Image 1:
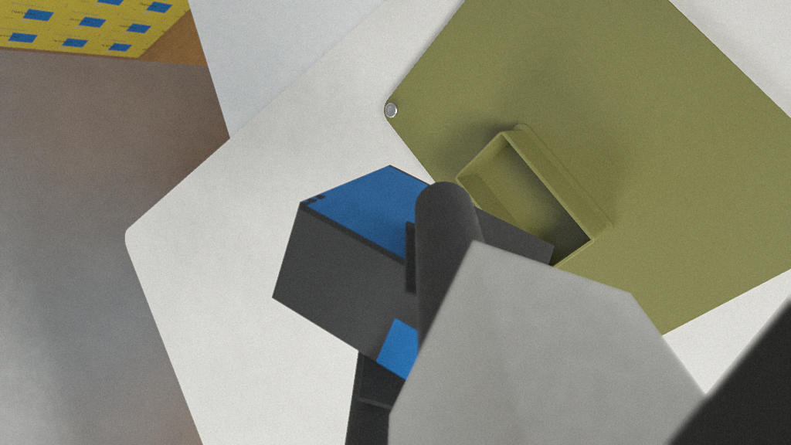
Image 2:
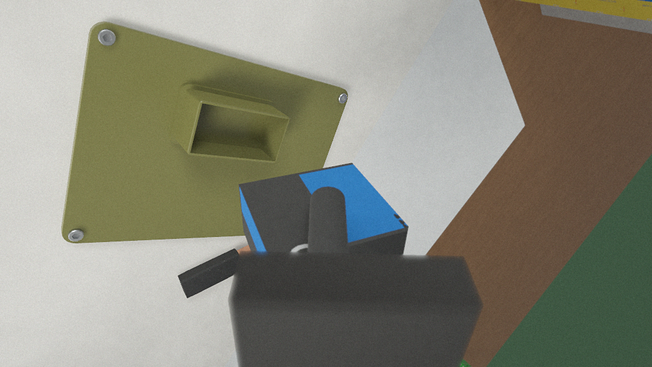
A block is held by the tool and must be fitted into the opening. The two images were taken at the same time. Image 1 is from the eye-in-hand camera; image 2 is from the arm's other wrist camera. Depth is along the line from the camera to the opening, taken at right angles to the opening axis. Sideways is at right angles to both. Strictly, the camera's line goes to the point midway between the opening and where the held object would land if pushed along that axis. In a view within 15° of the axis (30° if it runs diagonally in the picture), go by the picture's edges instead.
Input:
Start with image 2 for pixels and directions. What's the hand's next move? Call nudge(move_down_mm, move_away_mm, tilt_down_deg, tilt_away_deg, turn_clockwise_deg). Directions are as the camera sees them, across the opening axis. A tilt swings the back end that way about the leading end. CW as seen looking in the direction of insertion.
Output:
nudge(-3.8, 0.0, -11, 6, 22)
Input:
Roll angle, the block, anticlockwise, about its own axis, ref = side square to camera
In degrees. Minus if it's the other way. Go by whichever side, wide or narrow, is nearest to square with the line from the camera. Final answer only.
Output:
-24
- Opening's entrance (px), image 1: (519, 206)
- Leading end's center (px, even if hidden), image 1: (452, 239)
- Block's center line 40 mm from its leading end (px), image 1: (388, 307)
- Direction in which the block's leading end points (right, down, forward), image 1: [0.39, -0.27, 0.88]
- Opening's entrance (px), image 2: (242, 135)
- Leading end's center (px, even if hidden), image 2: (297, 195)
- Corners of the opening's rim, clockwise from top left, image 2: (202, 103), (288, 119), (275, 161), (190, 152)
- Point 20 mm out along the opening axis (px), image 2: (261, 151)
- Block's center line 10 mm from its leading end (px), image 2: (306, 210)
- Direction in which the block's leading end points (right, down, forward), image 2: [-0.38, -0.53, 0.76]
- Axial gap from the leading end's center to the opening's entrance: 55.0 mm
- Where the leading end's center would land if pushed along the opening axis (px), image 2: (236, 141)
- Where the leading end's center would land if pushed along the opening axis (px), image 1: (529, 204)
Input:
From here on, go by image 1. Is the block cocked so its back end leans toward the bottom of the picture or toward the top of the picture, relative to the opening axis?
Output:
Down
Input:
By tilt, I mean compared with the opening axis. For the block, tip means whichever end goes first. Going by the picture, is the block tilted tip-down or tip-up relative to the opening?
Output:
tip-up
